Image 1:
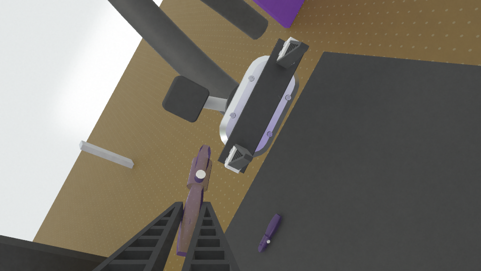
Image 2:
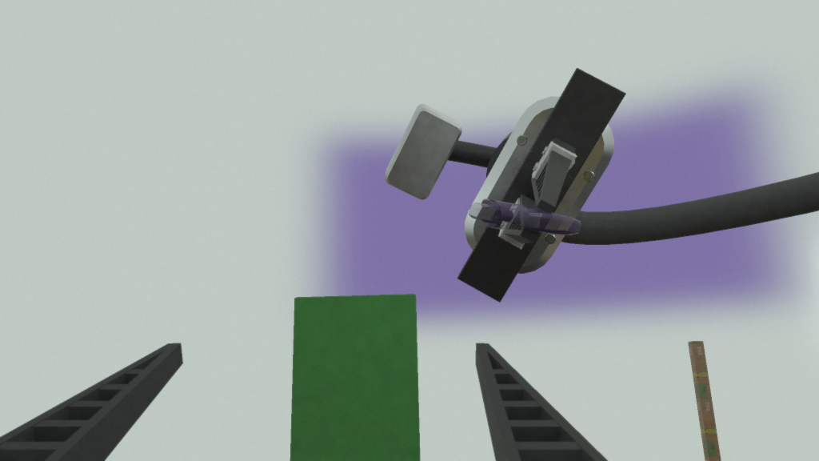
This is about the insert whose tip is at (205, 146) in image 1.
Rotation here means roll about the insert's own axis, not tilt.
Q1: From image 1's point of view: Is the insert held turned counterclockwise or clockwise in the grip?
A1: Clockwise

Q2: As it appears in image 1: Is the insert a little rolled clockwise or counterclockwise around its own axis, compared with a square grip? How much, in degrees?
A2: Clockwise, 16 degrees
